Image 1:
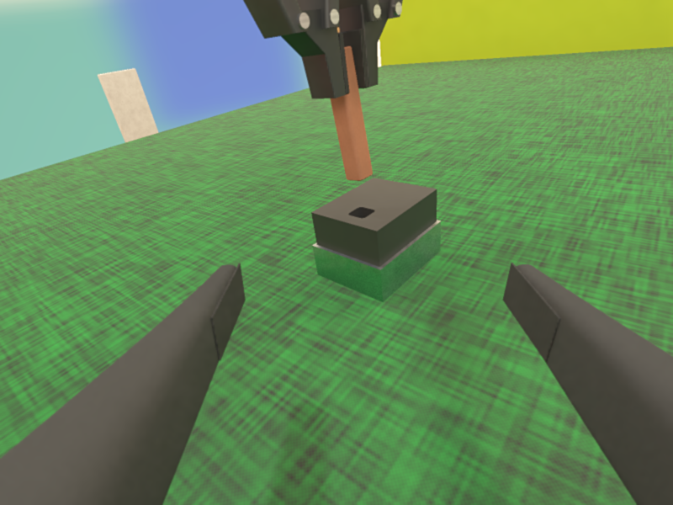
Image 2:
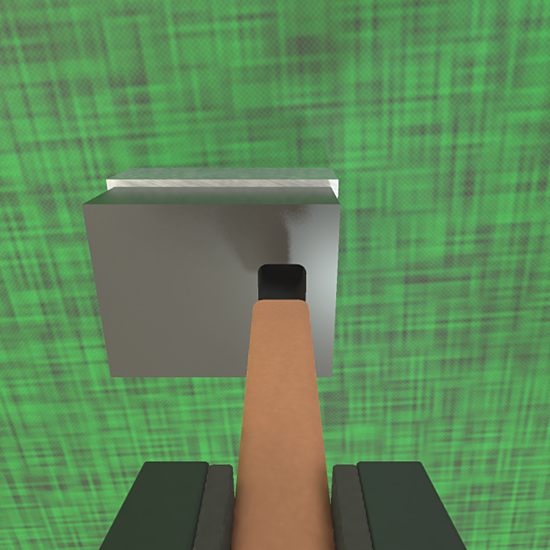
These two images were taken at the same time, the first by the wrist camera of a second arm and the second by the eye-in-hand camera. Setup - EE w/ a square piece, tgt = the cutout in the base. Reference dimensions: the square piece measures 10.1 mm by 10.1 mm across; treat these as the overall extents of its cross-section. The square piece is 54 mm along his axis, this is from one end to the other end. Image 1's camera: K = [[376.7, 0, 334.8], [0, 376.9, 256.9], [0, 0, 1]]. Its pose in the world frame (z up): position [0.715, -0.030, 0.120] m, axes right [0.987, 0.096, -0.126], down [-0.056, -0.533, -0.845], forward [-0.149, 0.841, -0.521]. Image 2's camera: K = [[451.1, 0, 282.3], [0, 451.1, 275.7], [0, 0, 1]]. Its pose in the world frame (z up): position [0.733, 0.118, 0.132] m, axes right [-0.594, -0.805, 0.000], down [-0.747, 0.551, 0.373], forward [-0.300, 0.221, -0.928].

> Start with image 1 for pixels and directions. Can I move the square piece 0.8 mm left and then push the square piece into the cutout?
No. Swing the square piece's rear end 5° right and 4° towards the camera, pivoting on its tip. Then make that move, and slide it straight in.
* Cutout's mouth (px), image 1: (361, 212)
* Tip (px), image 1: (359, 177)
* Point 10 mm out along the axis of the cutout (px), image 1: (359, 193)
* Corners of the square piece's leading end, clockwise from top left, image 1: (346, 180), (358, 173), (373, 174), (361, 180)
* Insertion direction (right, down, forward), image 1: [0.13, 0.84, 0.52]
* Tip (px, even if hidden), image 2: (280, 321)
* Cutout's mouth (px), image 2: (282, 286)
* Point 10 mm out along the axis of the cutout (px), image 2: (282, 306)
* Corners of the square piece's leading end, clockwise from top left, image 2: (255, 300), (306, 300), (304, 341), (256, 342)
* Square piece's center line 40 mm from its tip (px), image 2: (282, 532)
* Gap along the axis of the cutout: 18.5 mm
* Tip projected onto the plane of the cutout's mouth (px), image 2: (281, 283)
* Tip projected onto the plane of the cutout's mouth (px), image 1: (363, 212)
